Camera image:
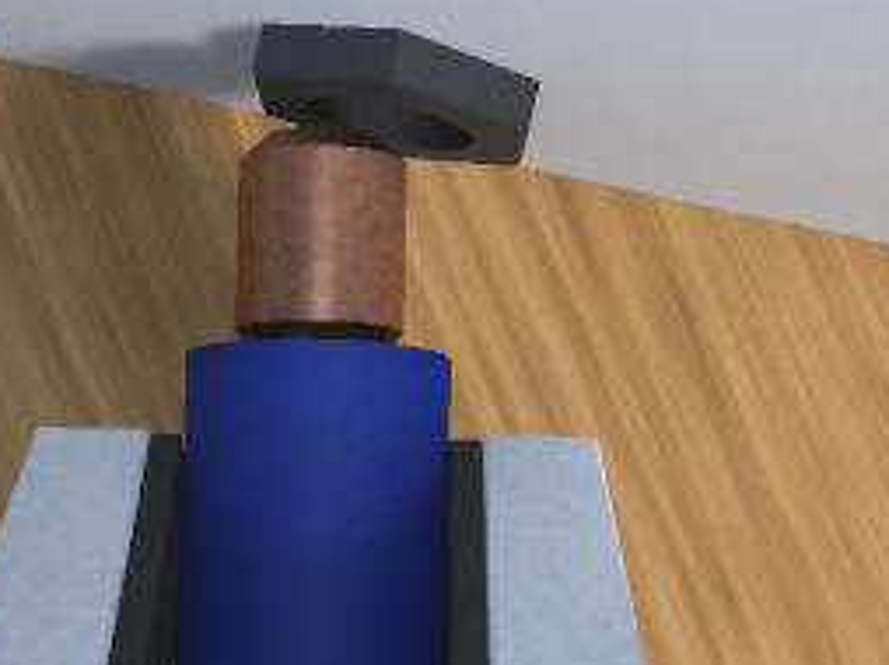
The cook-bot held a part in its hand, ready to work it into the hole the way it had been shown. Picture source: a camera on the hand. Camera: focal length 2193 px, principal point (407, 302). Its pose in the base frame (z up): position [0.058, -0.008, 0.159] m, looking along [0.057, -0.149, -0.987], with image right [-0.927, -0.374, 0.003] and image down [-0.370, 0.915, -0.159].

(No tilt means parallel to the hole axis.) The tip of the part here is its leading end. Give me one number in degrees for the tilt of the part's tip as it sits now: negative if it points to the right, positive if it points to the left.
+11°
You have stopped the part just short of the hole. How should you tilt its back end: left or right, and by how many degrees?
Left, 11°
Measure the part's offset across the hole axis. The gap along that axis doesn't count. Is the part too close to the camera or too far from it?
Too close
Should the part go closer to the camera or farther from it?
Farther
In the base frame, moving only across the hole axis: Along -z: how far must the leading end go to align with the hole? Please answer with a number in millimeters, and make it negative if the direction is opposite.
2.3
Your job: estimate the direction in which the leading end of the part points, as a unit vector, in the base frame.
[0.36, -0.93, 0.00]
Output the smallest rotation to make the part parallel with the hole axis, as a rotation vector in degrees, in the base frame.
[0, 0, -11]
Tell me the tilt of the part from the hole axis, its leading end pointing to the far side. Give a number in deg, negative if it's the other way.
1
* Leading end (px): (324, 140)
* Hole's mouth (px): (389, 123)
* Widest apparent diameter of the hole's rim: 169 px
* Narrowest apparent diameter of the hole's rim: 40 px
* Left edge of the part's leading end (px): (265, 138)
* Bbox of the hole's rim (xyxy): [307, 95, 472, 149]
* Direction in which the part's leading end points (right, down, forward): [0.02, -0.99, 0.16]
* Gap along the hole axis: 2.5 mm
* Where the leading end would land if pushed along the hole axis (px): (332, 102)
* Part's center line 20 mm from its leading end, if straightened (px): (254, 446)
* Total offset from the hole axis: 4.4 mm
